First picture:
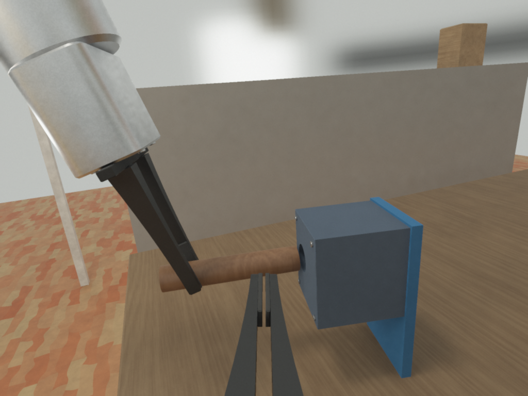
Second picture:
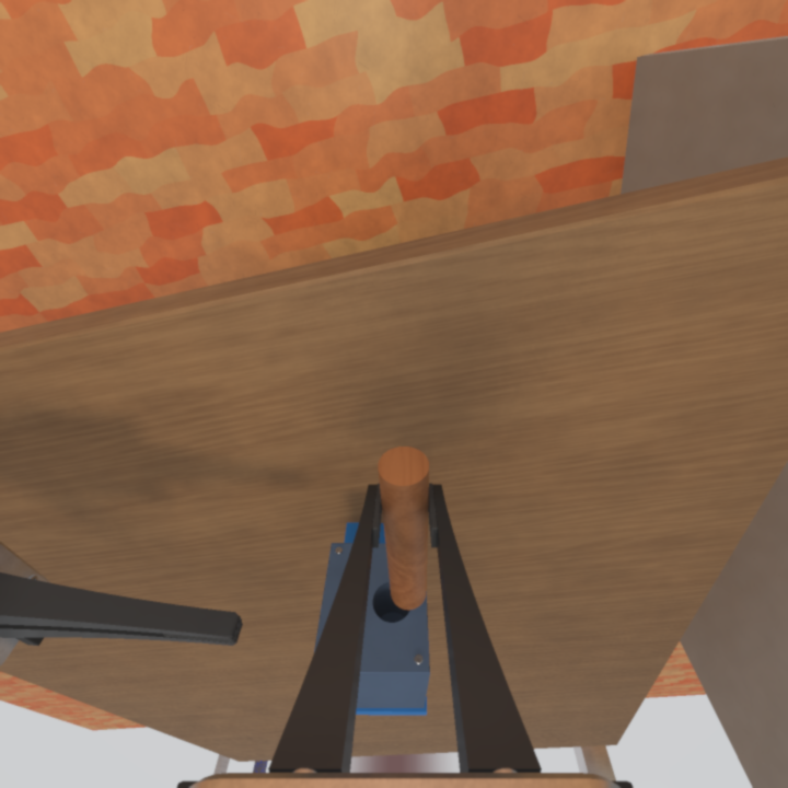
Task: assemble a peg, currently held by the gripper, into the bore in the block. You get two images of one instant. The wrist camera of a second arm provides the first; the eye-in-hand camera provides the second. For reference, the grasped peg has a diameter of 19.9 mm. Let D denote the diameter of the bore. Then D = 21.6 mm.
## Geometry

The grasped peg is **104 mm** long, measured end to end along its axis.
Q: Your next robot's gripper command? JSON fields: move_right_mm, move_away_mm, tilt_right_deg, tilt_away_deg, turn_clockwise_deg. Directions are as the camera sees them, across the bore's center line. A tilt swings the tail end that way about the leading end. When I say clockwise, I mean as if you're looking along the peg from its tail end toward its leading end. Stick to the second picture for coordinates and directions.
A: {"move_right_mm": -8.9, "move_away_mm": -4.6, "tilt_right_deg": 2, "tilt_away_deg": 0, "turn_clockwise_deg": 0}
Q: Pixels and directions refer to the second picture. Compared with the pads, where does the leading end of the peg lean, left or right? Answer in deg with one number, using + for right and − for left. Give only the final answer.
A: +1.4
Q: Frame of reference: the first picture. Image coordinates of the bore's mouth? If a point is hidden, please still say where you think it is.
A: (302, 257)
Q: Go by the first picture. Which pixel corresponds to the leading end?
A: (296, 258)
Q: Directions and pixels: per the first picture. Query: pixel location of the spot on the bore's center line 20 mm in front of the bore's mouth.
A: (276, 261)
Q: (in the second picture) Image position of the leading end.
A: (408, 590)
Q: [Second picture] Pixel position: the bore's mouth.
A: (392, 601)
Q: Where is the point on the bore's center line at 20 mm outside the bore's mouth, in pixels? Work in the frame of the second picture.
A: (392, 584)
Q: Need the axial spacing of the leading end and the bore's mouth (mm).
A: 2 mm
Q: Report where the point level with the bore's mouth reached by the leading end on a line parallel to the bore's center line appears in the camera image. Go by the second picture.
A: (408, 592)
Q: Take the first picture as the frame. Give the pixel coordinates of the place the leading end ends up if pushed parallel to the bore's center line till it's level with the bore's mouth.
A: (299, 257)
